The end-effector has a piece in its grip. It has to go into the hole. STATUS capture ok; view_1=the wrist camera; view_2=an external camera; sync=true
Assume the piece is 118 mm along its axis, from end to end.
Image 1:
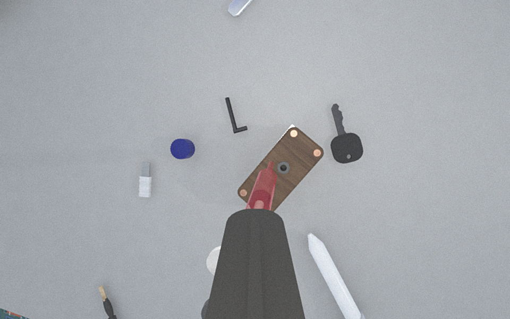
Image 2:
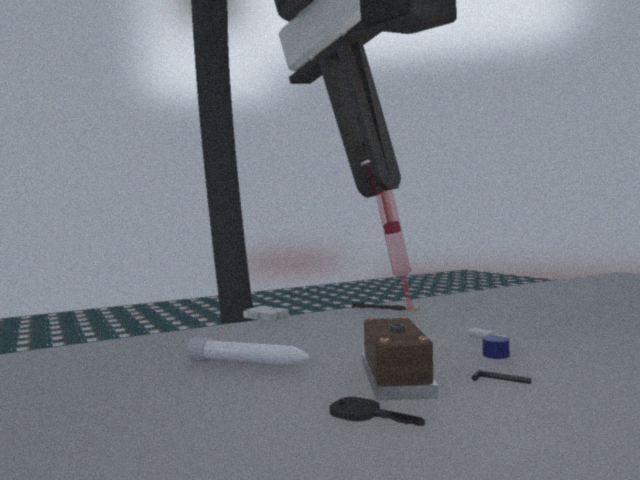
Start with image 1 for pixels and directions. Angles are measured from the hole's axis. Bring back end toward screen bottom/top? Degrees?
Toward screen top, 17°
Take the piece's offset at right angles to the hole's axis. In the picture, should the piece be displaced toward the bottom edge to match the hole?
Yes
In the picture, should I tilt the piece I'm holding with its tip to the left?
Yes
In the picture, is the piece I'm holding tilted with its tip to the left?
No
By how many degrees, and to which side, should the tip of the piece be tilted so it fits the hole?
2° to the left
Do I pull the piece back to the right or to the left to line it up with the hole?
right
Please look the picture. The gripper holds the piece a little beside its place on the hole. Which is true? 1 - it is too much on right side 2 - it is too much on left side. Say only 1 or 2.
2
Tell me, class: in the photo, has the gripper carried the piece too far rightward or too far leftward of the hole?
It has carried it too far leftward.
